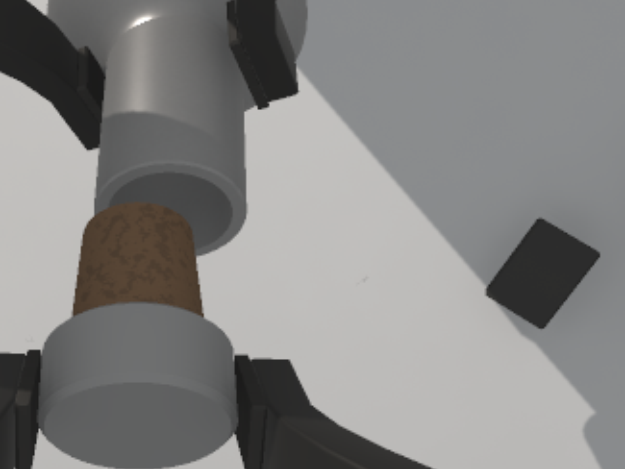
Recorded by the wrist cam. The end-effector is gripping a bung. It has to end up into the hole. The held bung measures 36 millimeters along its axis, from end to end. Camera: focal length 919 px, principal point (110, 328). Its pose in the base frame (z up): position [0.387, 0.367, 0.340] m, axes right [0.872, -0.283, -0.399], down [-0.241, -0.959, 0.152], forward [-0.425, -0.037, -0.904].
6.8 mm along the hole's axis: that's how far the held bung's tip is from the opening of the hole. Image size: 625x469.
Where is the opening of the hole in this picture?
(169, 214)
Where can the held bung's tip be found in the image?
(137, 239)
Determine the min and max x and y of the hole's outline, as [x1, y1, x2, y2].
[107, 172, 232, 252]
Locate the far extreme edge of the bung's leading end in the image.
(137, 272)
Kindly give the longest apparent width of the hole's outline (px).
125
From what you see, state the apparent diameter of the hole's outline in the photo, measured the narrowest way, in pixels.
80
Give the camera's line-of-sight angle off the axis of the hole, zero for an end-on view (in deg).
50.1
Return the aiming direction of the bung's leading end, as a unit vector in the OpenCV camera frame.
[0.02, -0.83, 0.56]
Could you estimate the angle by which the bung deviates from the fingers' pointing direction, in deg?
36.6
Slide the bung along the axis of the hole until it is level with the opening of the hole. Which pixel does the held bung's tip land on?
(139, 208)
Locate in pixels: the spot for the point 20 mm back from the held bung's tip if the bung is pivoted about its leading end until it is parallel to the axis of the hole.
(132, 340)
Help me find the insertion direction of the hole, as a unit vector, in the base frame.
[0.02, 0.77, -0.64]
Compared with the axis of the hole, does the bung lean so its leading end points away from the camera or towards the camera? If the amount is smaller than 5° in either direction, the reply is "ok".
ok
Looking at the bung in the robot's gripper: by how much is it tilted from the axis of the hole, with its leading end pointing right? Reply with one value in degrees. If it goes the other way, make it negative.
-2.4
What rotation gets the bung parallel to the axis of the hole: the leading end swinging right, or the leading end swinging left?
right
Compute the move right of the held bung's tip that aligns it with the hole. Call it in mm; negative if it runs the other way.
5.3
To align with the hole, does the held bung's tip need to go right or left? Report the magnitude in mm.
5.3 mm right
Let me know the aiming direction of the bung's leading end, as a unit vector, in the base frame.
[-0.02, 0.77, -0.64]
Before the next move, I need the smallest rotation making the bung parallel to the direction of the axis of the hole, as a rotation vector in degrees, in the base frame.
[0, -2, -2]
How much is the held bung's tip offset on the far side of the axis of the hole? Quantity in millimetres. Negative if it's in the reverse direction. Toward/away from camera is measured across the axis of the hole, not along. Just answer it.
-1.5
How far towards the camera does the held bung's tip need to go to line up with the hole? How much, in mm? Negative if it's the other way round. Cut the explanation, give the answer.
-1.5
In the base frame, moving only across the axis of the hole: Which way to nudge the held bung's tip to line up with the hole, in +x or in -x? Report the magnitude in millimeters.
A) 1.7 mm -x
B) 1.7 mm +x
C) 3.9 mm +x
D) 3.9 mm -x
C
